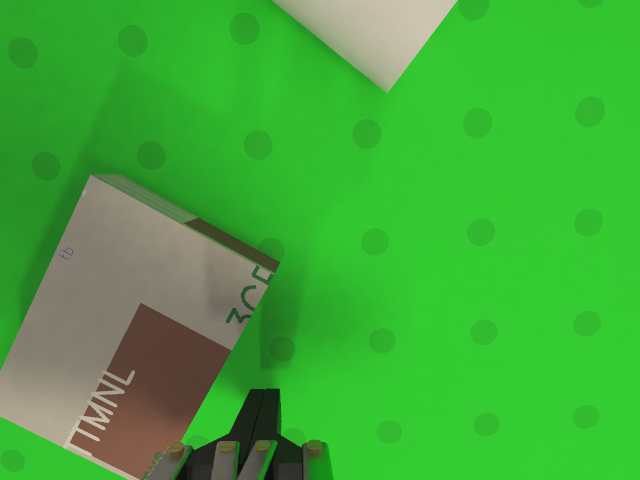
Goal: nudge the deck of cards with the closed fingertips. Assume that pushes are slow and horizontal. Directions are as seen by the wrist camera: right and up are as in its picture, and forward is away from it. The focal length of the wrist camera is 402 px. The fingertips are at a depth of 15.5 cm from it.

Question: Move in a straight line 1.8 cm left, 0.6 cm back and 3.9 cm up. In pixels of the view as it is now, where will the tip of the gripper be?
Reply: (215, 307)

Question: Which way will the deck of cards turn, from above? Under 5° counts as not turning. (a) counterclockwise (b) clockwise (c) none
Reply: a
